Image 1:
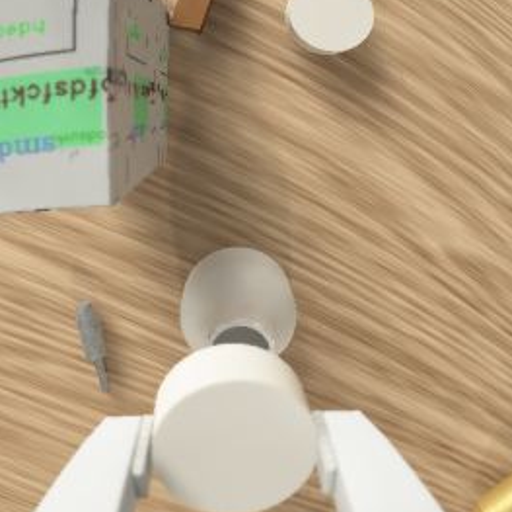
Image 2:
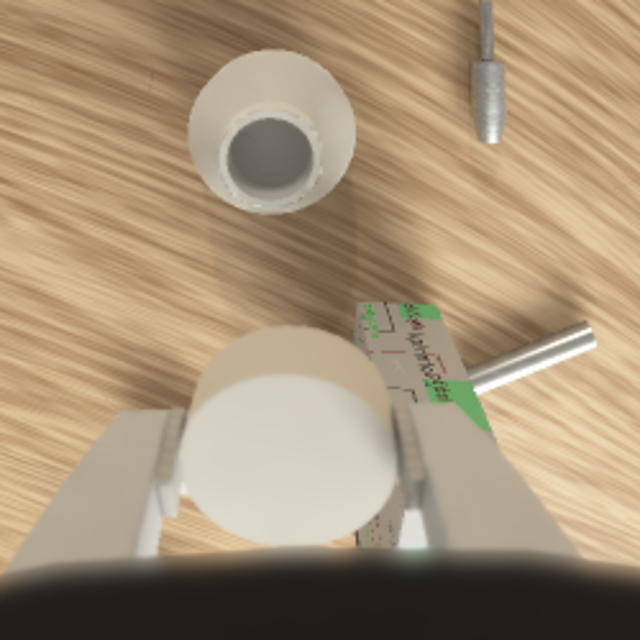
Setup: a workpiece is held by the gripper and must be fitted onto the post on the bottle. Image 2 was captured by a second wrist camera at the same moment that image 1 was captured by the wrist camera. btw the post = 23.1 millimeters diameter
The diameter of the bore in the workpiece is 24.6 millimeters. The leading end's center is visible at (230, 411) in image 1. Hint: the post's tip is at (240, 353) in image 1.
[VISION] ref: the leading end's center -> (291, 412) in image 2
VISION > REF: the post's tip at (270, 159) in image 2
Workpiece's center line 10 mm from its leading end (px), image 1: (234, 442)
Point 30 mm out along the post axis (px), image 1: (243, 403)
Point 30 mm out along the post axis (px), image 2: (267, 196)
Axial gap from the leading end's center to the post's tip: 67.3 mm
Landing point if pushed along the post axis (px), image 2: (286, 250)
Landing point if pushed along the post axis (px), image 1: (228, 289)

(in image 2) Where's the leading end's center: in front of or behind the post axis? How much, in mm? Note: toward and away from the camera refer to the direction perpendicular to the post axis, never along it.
Behind, 21.5 mm

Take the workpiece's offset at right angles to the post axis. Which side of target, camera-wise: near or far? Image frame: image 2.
Far.

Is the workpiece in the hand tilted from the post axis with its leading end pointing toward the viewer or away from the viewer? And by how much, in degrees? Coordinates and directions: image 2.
0 degrees

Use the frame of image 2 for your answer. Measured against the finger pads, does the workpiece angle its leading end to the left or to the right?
Right

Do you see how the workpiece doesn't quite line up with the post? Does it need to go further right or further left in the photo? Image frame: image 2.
It needs to go further left.

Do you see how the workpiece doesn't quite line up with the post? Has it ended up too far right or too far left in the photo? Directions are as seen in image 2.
It's ended up too far right.

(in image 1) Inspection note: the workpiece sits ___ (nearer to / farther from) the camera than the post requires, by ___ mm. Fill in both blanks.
Nearer to, 21.6 mm

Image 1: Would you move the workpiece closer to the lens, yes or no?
No
